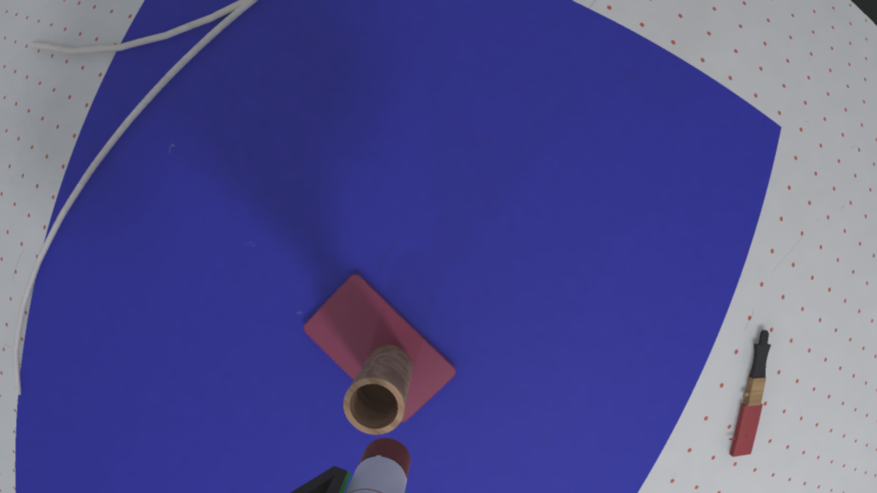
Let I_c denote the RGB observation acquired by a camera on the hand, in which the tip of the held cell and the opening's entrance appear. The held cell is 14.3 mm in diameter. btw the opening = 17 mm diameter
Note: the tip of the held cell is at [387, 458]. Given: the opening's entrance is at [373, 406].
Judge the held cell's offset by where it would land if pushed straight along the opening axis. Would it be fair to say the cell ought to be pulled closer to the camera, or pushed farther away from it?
pulled
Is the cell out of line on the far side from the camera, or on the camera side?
On the far side from the camera, 6 mm.
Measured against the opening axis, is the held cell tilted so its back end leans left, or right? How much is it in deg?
Left, 2.0°
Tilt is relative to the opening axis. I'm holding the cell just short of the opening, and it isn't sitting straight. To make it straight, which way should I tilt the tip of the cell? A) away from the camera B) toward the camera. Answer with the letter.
B
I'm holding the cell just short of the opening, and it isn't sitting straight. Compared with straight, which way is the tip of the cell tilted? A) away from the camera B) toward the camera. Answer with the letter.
A
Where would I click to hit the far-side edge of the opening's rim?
[367, 427]
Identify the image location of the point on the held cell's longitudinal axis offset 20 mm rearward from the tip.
[377, 488]
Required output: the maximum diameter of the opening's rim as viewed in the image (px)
49 px
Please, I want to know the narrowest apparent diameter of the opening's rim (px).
44 px
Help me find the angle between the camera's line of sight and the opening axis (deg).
21.8°
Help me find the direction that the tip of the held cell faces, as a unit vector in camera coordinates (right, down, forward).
[0.02, 0.04, 1.00]
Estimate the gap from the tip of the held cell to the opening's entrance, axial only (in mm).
24 mm
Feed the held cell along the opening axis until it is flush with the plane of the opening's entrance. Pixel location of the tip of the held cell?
[394, 428]
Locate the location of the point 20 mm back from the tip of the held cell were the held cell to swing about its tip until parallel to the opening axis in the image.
[379, 491]
